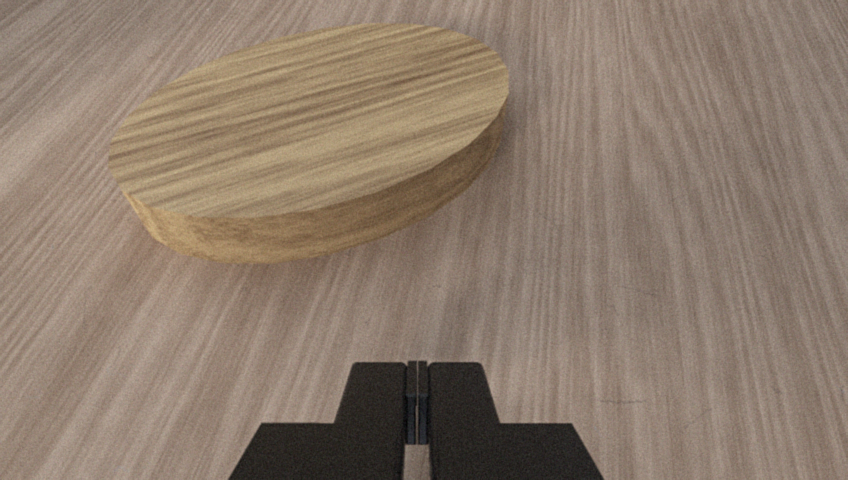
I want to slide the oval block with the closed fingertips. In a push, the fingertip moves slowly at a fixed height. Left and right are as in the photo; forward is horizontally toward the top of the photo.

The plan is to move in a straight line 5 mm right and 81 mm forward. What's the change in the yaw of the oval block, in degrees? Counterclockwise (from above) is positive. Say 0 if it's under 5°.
18

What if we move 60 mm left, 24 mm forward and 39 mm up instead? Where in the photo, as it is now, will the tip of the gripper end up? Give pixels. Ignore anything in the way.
(131, 200)
